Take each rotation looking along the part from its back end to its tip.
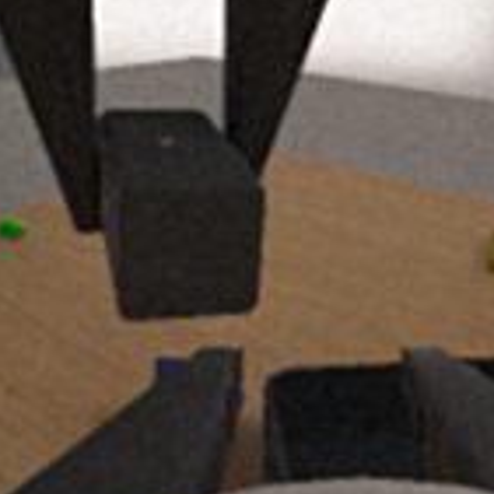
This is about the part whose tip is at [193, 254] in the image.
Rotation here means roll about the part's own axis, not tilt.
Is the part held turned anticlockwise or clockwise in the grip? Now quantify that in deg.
2° anticlockwise

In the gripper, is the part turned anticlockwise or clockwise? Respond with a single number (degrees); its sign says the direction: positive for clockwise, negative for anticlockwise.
-2
